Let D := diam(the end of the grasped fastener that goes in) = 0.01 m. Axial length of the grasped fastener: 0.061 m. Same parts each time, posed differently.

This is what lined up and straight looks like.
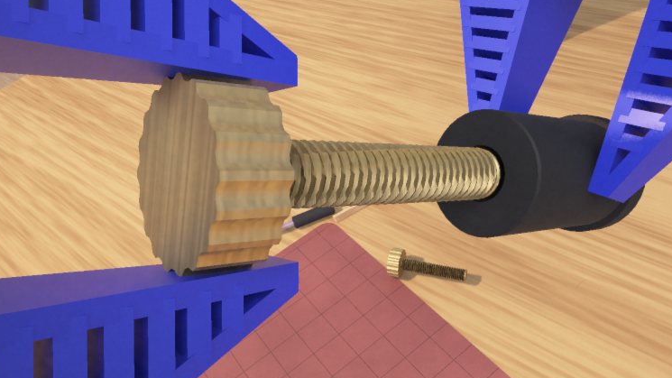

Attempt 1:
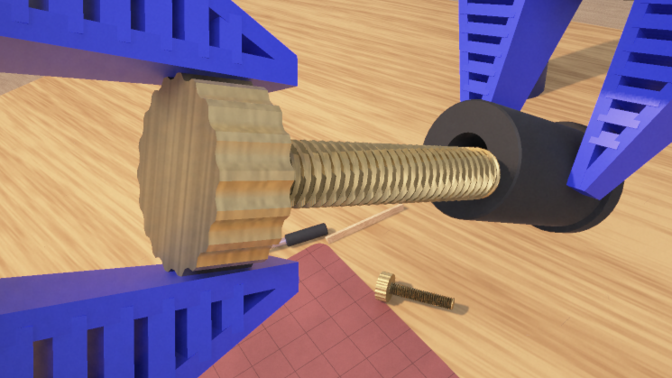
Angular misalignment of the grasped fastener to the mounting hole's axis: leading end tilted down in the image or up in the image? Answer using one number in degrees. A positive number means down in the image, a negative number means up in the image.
-6
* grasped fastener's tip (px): [479, 173]
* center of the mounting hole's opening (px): [465, 159]
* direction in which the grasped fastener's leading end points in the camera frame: [0.77, -0.01, 0.63]

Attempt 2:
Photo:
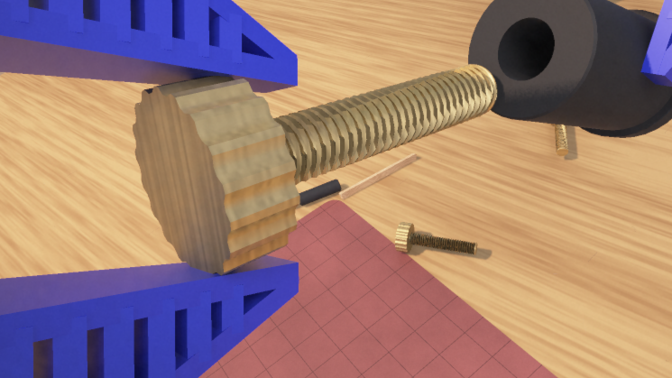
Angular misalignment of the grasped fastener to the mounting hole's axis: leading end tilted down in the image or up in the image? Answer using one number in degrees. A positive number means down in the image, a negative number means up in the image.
-16
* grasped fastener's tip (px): [475, 89]
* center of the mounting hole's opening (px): [524, 49]
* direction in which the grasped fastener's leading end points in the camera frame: [0.75, -0.29, 0.59]

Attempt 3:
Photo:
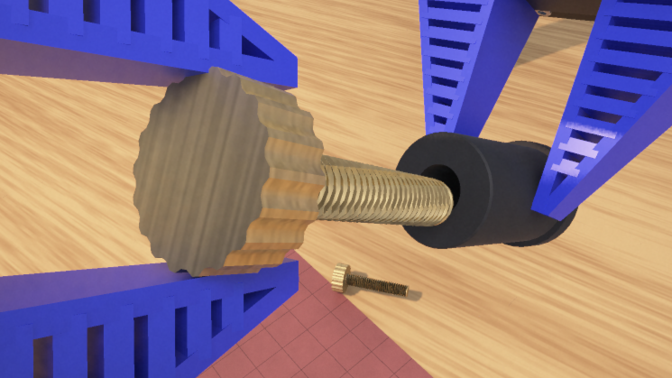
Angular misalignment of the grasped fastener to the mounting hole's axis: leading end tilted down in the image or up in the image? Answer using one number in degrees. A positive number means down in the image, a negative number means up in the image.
+3
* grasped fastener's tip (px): [431, 202]
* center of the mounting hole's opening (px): [437, 190]
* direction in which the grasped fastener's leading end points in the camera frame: [0.60, 0.09, 0.80]
